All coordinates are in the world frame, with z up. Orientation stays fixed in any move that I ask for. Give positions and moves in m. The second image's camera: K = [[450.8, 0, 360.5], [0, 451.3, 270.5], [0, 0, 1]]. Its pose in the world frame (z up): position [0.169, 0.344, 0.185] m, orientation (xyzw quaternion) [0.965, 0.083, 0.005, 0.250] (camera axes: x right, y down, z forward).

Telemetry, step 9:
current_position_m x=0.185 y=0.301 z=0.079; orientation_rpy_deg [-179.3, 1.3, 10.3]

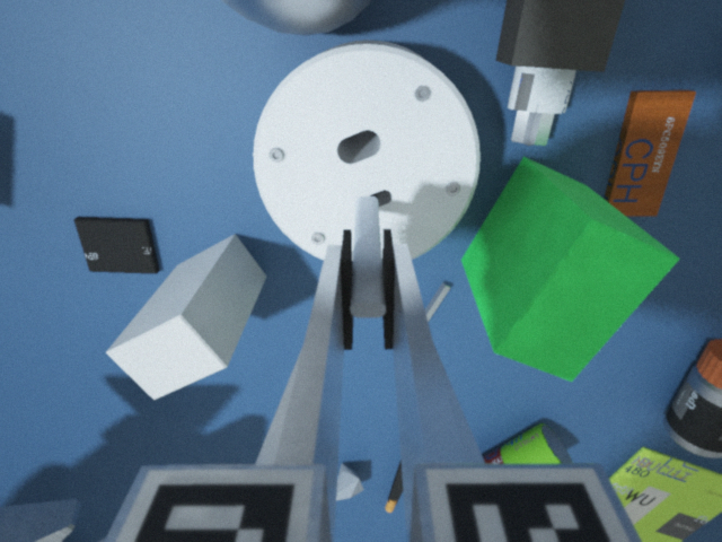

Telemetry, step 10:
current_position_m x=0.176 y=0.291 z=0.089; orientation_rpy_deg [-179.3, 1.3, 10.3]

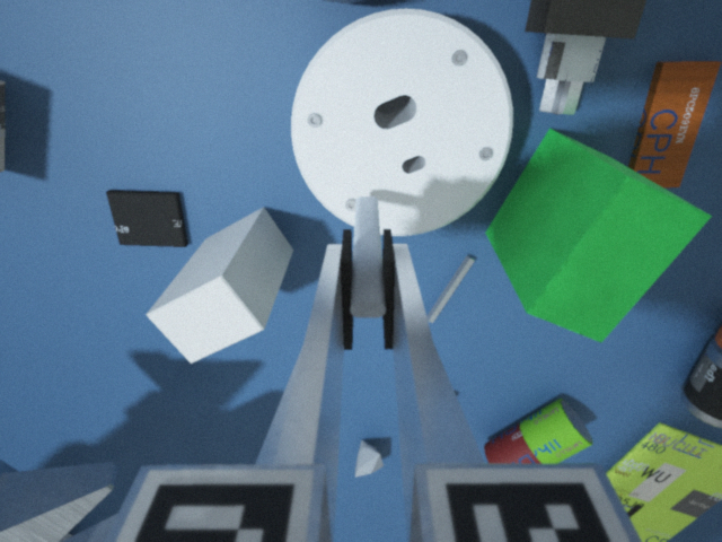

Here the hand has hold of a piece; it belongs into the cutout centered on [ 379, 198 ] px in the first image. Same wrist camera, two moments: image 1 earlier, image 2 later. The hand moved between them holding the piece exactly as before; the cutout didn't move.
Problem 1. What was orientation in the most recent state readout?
[-179.3, 1.3, 10.3]

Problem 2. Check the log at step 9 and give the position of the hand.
x=0.185 y=0.301 z=0.079

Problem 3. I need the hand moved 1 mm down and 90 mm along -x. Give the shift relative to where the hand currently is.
x=-0.090 y=0.000 z=-0.001
